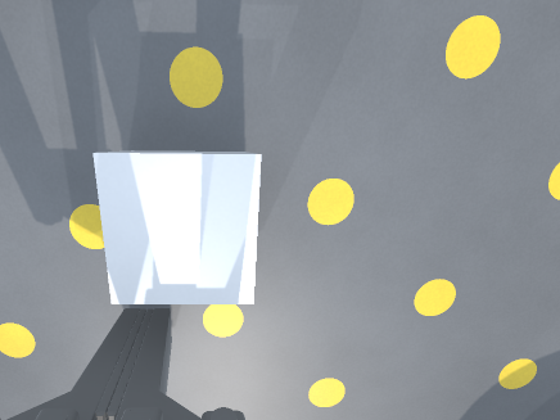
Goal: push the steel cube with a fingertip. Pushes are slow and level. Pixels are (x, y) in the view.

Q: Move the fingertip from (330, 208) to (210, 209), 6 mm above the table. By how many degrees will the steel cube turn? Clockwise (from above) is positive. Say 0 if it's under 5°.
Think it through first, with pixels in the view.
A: In the view, it goes mostly left.
The center of mass is at (186, 219). Projected to the push's height, it's at (188, 211).
The push's line passes through the center of mass.
Pushing left, through the center of mass, slides it with almost no turn.
Answer: 0
